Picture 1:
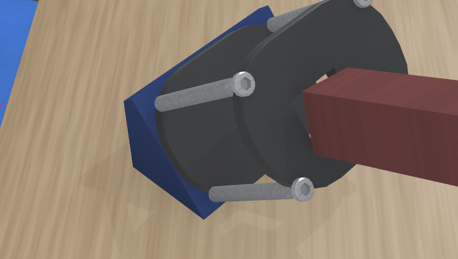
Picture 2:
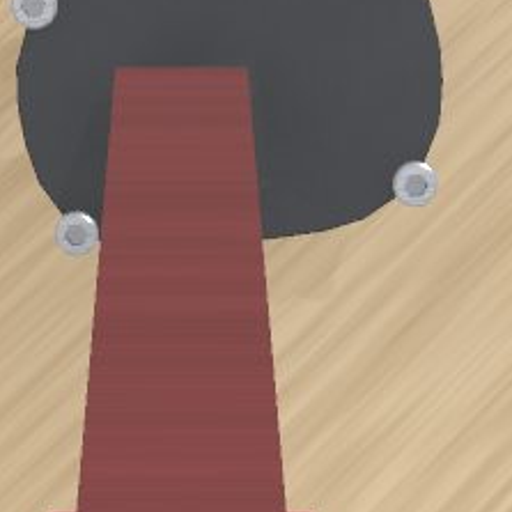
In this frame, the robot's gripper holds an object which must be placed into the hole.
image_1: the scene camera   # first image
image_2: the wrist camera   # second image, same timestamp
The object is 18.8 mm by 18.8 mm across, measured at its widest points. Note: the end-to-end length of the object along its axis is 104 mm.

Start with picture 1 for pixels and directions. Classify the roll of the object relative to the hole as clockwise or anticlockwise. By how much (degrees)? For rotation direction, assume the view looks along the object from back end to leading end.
clockwise, 9.1°
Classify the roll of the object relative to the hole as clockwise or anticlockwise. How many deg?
clockwise, 9.1°
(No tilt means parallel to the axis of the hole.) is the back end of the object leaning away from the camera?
yes
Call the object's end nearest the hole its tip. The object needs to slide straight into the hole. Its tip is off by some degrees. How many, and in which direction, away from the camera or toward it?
6.2 degrees, toward the camera.
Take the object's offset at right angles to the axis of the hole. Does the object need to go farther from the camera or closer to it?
Farther from the camera, by 2.7 mm.
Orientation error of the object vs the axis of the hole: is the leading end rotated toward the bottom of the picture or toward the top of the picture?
up
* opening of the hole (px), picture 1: [328, 112]
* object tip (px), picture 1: [331, 110]
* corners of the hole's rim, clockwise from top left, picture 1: [290, 101], [333, 67], [363, 123], [322, 159]
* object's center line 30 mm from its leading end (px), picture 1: [417, 125]
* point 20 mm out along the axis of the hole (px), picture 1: [375, 105]
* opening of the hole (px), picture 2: [199, 132]
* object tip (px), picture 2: [181, 129]
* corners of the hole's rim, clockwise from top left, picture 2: [125, 76], [253, 56], [270, 186], [146, 204]
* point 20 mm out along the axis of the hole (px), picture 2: [195, 157]
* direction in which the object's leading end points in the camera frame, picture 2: [0.00, -0.63, 0.78]
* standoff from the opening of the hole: 4.7 mm
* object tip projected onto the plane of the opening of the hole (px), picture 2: [182, 123]
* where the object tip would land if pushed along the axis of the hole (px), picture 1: [320, 112]
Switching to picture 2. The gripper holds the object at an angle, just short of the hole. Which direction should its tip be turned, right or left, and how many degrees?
Right, 2.1 degrees
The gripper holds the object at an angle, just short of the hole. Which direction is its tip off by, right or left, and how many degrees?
Left, 2.1 degrees
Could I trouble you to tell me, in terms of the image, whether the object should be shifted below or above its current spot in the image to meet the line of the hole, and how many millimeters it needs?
Below, 1.2 mm
